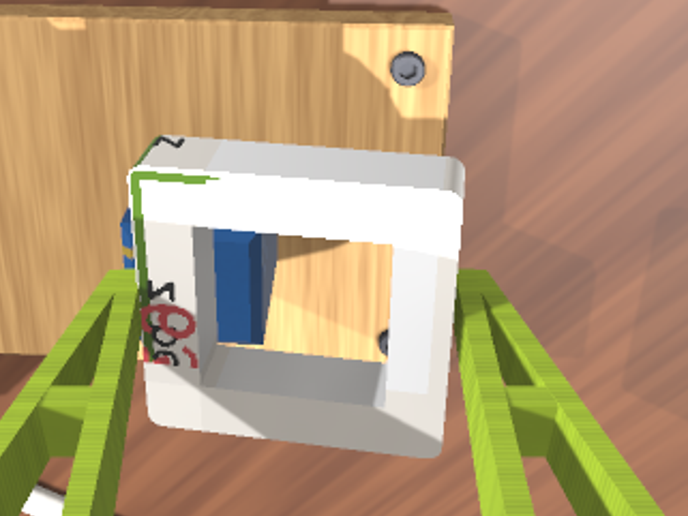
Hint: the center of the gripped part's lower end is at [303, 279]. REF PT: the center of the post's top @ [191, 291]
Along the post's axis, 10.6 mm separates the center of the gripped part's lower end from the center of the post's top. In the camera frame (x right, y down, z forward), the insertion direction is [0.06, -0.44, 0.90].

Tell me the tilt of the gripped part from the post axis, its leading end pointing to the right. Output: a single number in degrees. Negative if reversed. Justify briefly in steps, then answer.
Leading end at [303, 279]
10 mm back along its center line: [285, 336]
If it were straight, that would be at [297, 336]
The difference has a component of 11.5 px to the left
At about 10.74 px/mm, that's 11.5 / 10.74 = 1.1 mm
Its tail end leans asin(1.1 / 10) = 6° that way, so its leading end points to the right
Final answer: +6

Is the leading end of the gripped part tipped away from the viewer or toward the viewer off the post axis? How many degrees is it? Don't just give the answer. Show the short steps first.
If it were straight, the gripped part would be seen about 32° from end-on
It's seen about 34° from end-on
Its tail end leans 34 - 32 = 2° away from the viewer, so its leading end points toward the viewer
Final answer: Toward, 2°

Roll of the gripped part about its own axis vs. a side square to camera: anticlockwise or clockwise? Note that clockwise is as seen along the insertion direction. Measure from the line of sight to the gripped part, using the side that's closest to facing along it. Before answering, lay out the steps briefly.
Across its leading end, its midline runs from [160, 265] to [454, 294]
Square to the camera, that would run from [162, 233] to [446, 325]
So it's rolled about 15° anticlockwise
Final answer: Anticlockwise

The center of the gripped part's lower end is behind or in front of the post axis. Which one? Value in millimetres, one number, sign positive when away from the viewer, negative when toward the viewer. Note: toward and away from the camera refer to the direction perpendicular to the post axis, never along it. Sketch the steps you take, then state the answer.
Leading end at [303, 279], post at [191, 291]
Gap along the axis ≈ 10.6 mm
Pushed straight on, it lands at [309, 229]
Its miss has a component of 85.2 px toward the viewer
Scale that way ≈ 7.52 px/mm
Offset = 85.2 / 7.52 = 11.3 mm
Final answer: -11.3
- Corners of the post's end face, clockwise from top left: [129, 238], [248, 242], [251, 342], [138, 337]
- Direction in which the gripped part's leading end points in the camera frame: [0.18, -0.45, 0.88]
